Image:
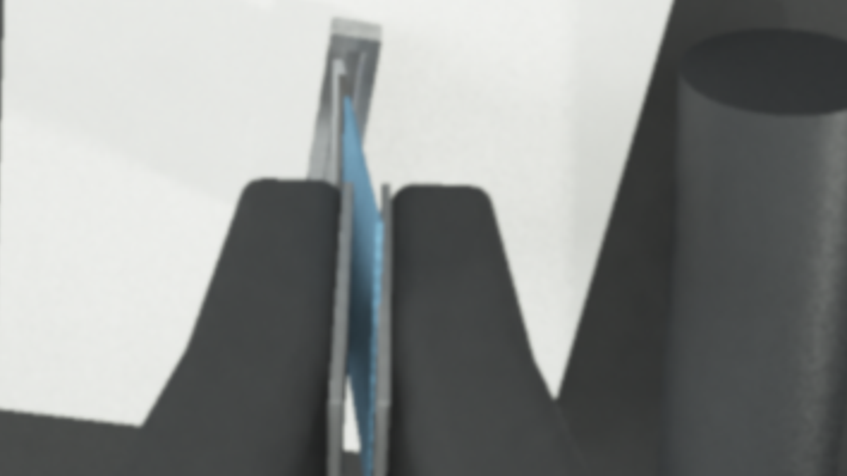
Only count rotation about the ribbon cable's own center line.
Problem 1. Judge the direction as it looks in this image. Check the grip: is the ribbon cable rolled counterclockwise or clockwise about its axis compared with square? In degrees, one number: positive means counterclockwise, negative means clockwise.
0
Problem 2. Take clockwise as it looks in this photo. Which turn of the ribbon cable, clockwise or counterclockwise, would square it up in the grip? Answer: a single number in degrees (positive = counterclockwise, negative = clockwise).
0
